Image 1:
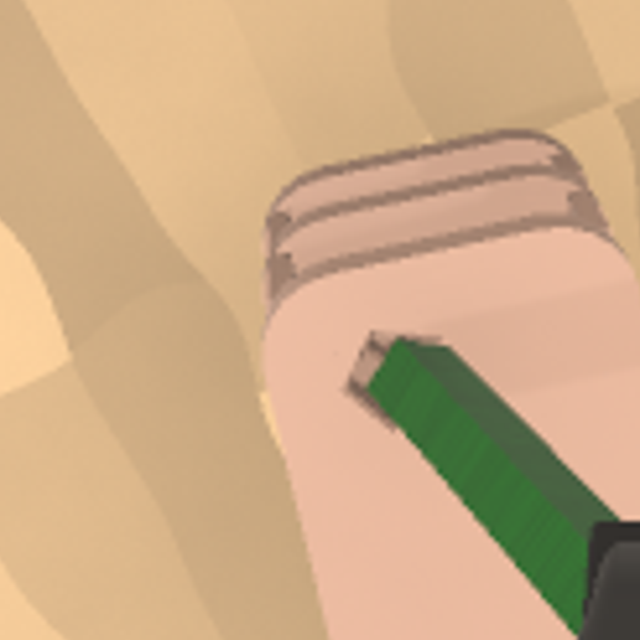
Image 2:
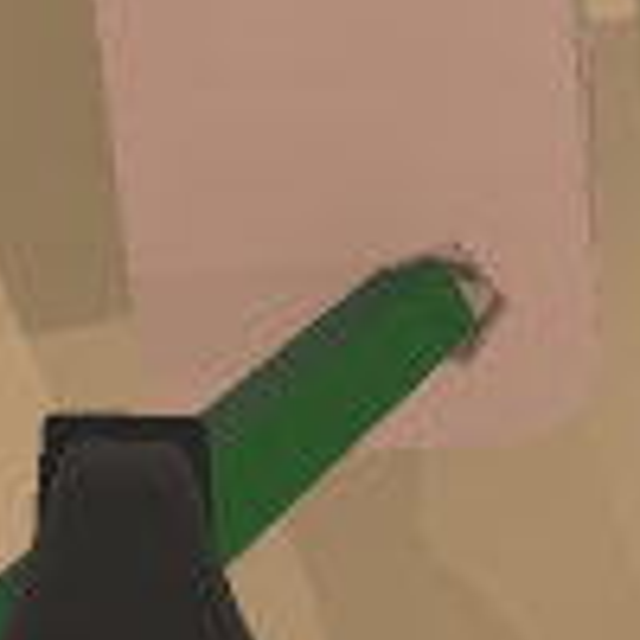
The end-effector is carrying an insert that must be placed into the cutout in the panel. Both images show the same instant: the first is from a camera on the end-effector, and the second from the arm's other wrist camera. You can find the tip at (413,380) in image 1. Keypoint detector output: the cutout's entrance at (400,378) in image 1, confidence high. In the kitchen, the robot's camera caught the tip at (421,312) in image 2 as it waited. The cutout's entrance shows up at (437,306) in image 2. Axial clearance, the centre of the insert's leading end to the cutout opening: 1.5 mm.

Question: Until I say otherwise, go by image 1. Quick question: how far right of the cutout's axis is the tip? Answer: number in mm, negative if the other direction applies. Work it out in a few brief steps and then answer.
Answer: Tip at (413,380), cutout at (400,378)
Gap along the axis ≈ 1.5 mm
Pushed straight in, it lands at (412,375)
Its miss has a component of 12.3 px right
Scale that way ≈ 8.18 px/mm
Offset = 12.3 / 8.18 = 1.5 mm
So: 1.5

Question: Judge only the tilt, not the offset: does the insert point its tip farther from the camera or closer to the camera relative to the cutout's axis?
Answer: Closer

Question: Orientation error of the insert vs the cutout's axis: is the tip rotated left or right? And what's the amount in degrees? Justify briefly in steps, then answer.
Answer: Tip at (413,380)
50 mm back along its center line: (567,549)
If it were straight, that would be at (443,554)
The difference has a component of 123.4 px right
At about 9.83 px/mm, that's 123.4 / 9.83 = 12.6 mm
Its tail end leans asin(12.6 / 50) = 15° that way, so its tip points left
So: 15 deg left

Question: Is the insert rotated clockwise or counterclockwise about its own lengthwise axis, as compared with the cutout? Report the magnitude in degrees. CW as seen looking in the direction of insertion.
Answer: 10 deg clockwise
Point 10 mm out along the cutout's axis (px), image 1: (405,408)
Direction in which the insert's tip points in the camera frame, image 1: [-0.42, -0.29, 0.86]
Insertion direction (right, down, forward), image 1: [-0.17, -0.28, 0.94]
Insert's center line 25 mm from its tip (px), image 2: (335,389)
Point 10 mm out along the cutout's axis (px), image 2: (431,341)
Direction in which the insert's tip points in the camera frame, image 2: [0.42, -0.19, 0.89]
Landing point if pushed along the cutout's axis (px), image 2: (422,307)

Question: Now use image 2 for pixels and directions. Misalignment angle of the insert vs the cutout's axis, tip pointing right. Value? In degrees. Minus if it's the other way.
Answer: 15

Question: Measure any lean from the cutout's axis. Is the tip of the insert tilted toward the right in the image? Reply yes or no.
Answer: yes
